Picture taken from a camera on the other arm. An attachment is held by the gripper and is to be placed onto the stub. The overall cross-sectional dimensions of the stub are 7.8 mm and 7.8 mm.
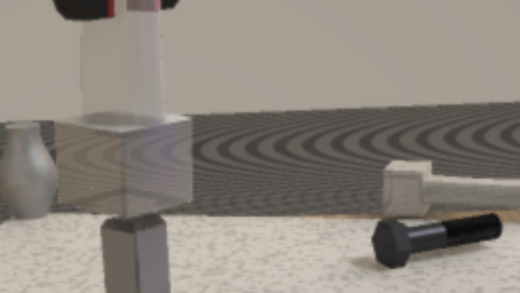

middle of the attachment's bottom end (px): [125, 202]
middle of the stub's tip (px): [132, 216]
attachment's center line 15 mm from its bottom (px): [122, 106]
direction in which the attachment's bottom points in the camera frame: [0.02, 0.94, 0.33]
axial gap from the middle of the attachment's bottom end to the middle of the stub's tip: 2.1 mm

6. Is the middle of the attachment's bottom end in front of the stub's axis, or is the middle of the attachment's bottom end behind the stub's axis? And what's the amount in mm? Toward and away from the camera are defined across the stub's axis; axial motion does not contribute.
1.0 mm behind

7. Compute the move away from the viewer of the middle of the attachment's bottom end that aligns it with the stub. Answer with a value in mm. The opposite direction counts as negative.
-1.0
